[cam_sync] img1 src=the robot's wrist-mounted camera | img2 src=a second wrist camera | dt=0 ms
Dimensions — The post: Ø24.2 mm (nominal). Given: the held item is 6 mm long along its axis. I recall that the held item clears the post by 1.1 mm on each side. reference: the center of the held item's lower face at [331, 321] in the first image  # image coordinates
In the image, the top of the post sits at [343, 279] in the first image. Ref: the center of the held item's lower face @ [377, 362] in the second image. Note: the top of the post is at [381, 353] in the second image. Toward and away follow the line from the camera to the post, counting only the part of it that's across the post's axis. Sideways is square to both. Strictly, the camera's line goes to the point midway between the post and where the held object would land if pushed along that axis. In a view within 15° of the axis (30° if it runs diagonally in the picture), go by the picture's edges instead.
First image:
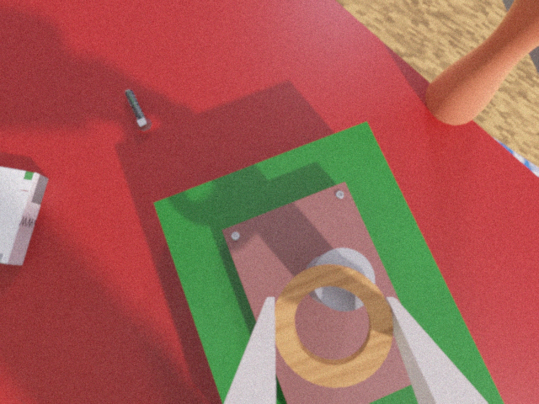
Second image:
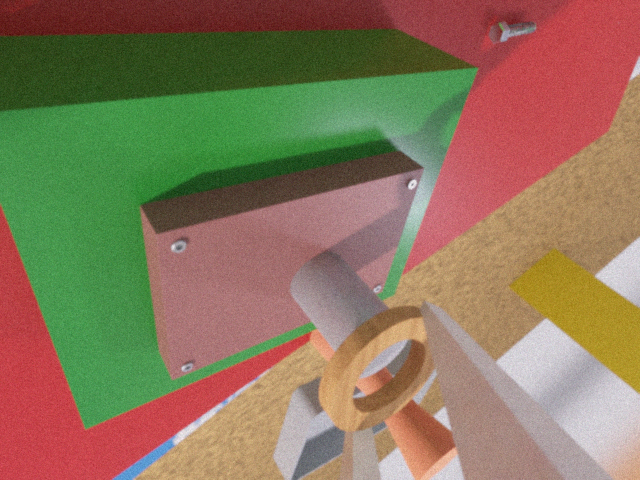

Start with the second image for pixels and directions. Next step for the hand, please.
Tilt the held item's back end 3° left and 10° away from the camera, pivoting on its leading end. Move the held item 3 mm right and 16 mm away from the camera. Then slide it straight on.
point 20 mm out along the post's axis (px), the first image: [355, 278]
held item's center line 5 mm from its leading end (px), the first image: [331, 324]
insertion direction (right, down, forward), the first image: [0.00, 0.21, 0.98]
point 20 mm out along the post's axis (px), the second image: [422, 401]
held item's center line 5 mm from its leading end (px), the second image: [388, 374]
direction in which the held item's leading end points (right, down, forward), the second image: [-0.53, -0.47, 0.71]
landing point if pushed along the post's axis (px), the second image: [362, 344]
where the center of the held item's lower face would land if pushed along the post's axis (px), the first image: [328, 319]

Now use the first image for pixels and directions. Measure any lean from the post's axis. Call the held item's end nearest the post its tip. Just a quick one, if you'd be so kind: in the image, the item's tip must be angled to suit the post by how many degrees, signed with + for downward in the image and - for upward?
+6°

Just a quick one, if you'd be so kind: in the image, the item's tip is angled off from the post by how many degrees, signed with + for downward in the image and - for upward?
-6°
